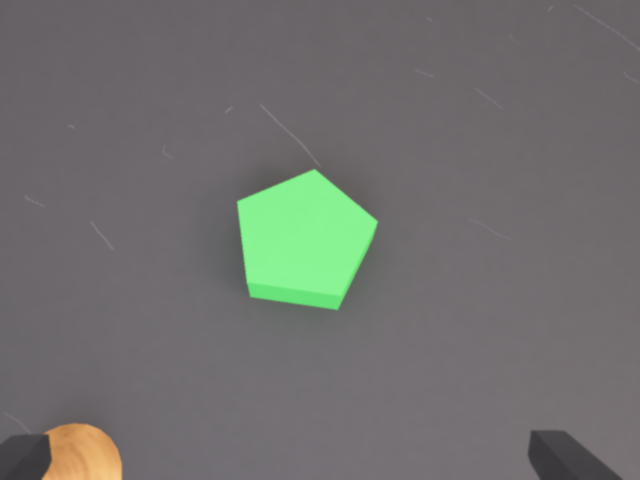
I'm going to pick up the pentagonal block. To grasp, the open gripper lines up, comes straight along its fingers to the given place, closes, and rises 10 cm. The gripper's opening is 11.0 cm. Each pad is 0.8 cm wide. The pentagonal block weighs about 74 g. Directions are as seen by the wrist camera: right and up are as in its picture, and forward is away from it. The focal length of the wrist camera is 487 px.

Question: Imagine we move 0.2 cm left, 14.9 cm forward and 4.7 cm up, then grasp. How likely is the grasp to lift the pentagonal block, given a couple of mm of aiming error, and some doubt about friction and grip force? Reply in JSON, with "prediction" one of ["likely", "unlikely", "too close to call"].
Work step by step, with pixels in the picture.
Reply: Open fingertips: (201, 239) and (407, 241)
Their height above the table: 1.6 cm
Way in: clear.
The fingers overlap it by 1.0 cm from their tips.
Width at the pads: 6.8 cm
Once gripped, the pads press on it about 20° from head-on.
Weight: about 74 g
Center of mass: (303, 240)
The pads can hold that.
Answer: {"prediction": "likely"}
